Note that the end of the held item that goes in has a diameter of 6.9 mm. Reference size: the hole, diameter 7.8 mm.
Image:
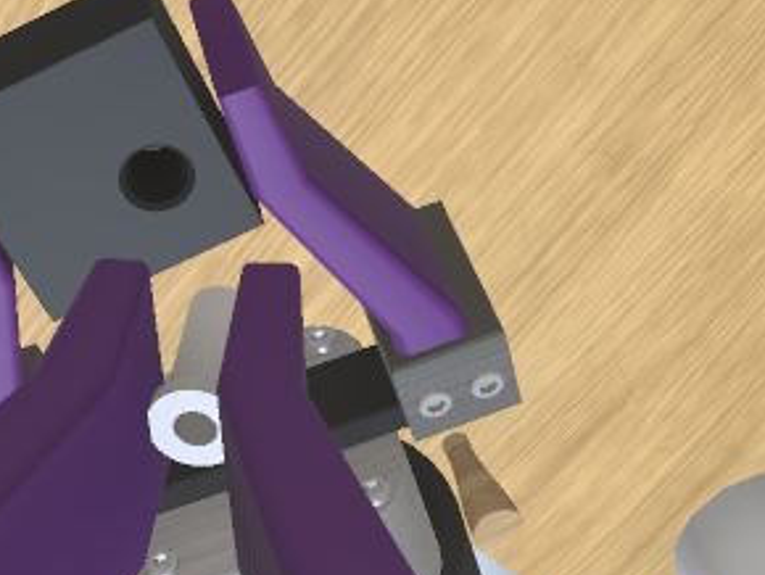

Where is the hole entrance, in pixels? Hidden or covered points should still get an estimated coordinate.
(157, 178)
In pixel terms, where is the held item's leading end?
(221, 312)
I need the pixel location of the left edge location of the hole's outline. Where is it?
(125, 183)
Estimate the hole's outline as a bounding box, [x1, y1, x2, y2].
[125, 149, 189, 206]
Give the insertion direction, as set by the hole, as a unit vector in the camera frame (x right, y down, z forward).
[-0.24, -0.46, 0.86]
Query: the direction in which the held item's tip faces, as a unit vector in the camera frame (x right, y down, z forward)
[0.01, -0.48, 0.88]
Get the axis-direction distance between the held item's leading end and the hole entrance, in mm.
29.8
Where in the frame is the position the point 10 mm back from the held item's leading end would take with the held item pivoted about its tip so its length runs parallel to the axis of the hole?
(234, 371)
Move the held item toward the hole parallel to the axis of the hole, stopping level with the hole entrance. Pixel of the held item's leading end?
(193, 172)
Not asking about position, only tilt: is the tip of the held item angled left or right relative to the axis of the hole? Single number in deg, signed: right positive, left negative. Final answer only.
14.7
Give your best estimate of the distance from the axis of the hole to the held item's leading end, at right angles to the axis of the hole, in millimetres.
4.5
